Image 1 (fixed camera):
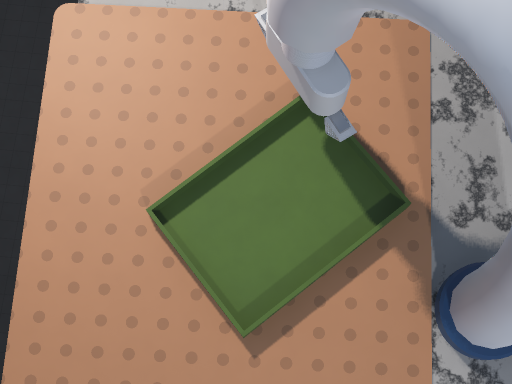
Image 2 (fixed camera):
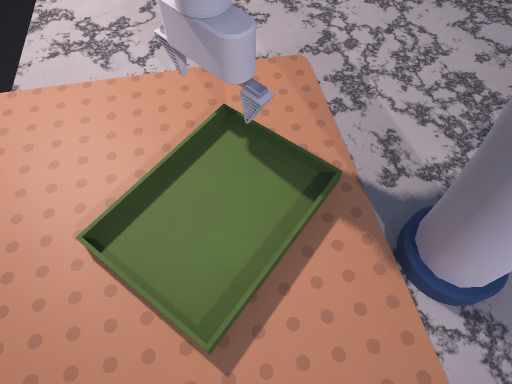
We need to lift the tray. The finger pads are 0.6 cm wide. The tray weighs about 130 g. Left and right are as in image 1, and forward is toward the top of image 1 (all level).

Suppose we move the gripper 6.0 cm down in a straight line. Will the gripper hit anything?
Yes.
